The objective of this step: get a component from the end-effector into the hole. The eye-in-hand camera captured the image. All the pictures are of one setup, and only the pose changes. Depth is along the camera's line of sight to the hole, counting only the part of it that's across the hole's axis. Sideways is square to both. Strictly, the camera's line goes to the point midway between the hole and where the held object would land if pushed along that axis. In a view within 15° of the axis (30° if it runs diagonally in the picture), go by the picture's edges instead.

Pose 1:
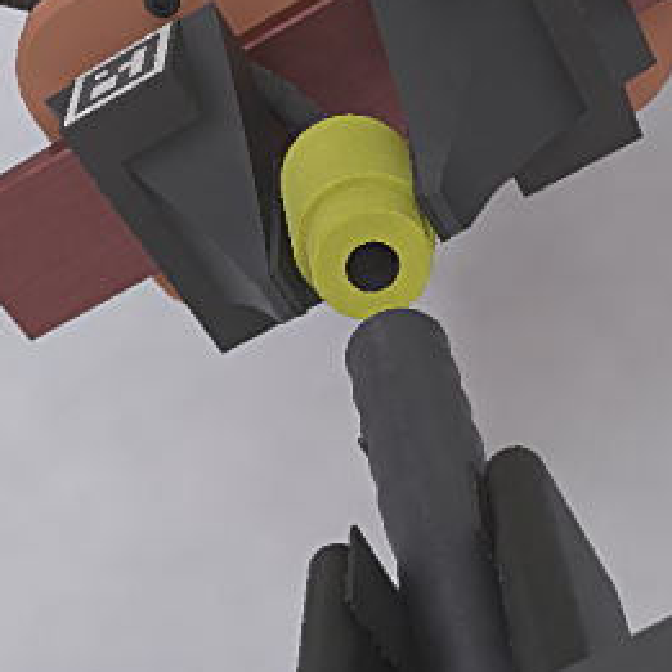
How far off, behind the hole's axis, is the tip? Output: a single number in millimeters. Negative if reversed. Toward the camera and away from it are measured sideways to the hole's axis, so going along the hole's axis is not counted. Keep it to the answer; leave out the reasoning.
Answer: 0.0
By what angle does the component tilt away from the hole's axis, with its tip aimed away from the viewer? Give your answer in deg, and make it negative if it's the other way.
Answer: 0

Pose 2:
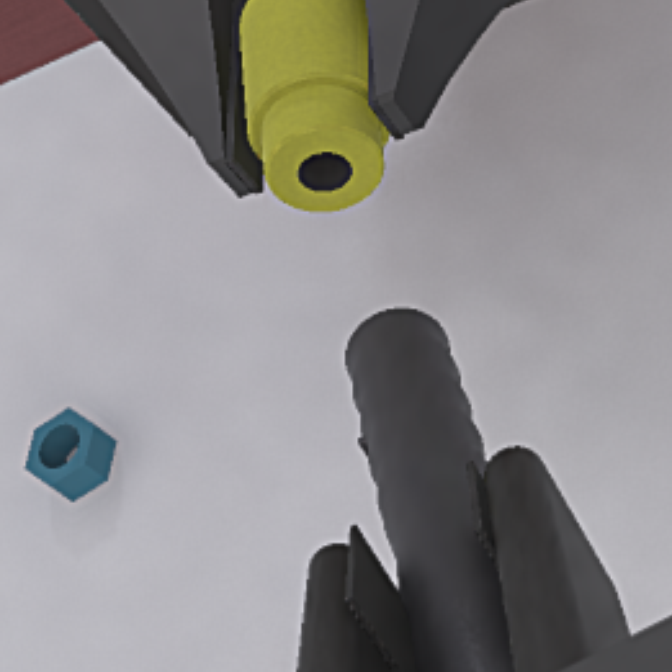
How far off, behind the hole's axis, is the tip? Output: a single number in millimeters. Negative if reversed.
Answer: -1.6
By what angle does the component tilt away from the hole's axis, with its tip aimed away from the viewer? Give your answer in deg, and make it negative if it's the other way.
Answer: 22

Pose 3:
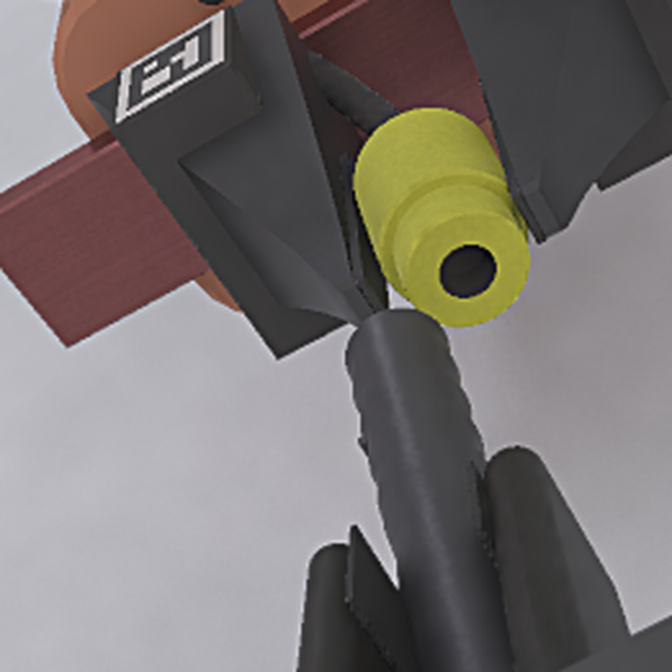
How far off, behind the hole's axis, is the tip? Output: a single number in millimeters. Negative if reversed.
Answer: 1.3
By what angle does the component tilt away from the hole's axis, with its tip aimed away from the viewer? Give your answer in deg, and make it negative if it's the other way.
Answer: 1

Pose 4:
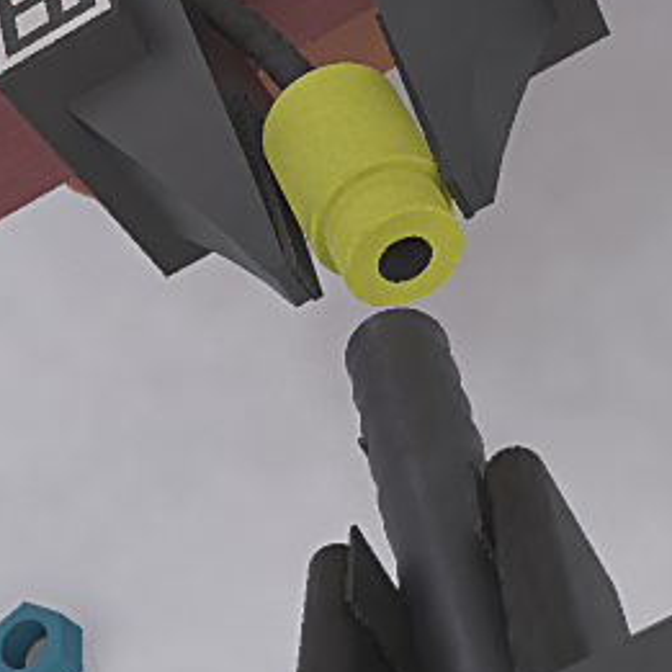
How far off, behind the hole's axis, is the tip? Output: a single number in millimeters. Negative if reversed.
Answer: 0.3
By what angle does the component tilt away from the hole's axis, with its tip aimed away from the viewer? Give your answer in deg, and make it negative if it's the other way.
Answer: 19

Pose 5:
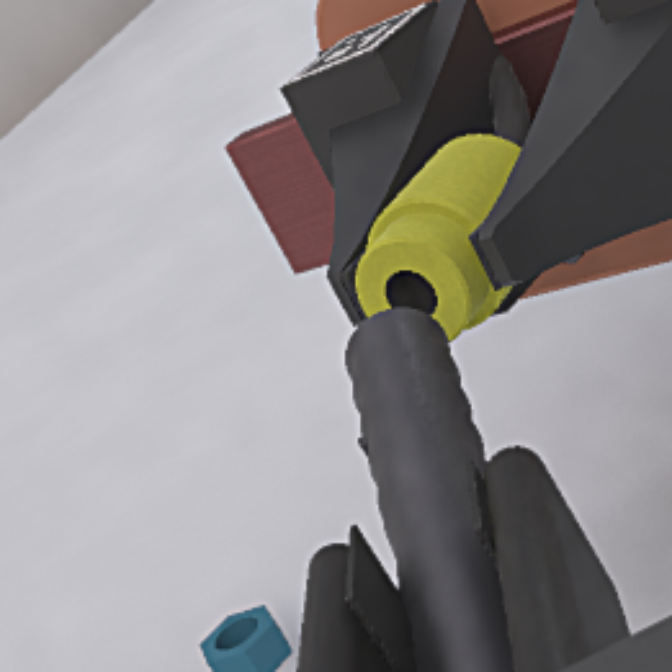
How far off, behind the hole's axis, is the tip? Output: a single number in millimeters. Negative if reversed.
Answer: -1.8
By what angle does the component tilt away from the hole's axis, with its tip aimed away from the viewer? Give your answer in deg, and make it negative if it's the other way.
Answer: 21

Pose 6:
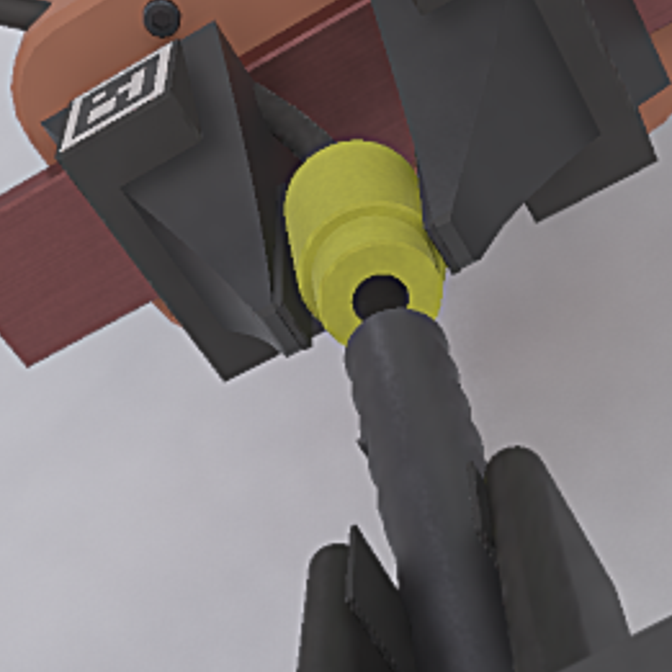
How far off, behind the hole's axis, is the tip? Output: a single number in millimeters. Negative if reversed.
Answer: 0.1
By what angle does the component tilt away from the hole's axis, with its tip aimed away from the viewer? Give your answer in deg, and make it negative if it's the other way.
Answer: 0

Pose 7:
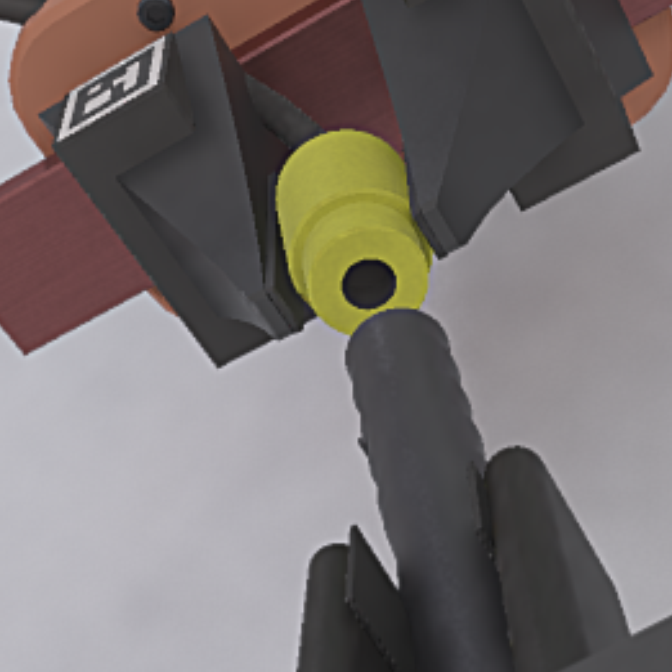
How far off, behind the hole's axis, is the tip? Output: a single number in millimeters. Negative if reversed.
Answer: -0.8
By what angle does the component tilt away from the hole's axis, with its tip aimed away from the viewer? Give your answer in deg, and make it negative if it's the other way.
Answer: 0

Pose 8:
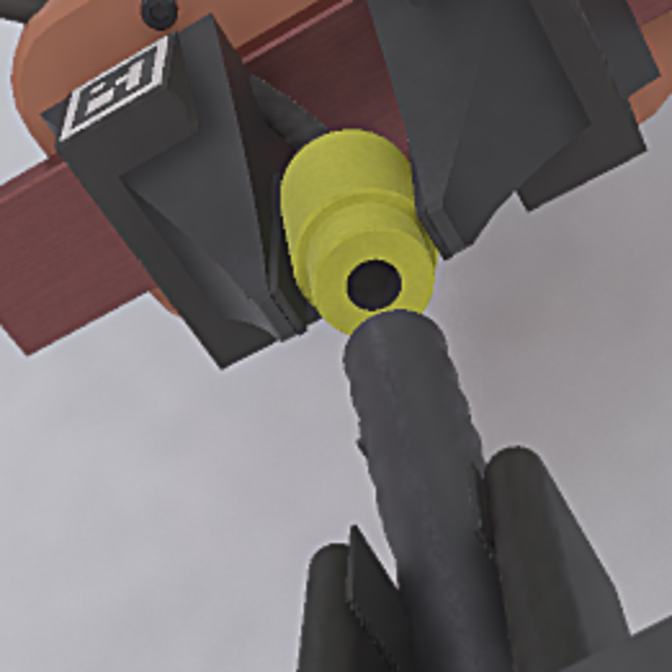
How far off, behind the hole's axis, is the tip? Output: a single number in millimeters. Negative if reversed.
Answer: 0.0
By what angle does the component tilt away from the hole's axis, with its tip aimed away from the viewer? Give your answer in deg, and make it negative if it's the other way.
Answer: 0
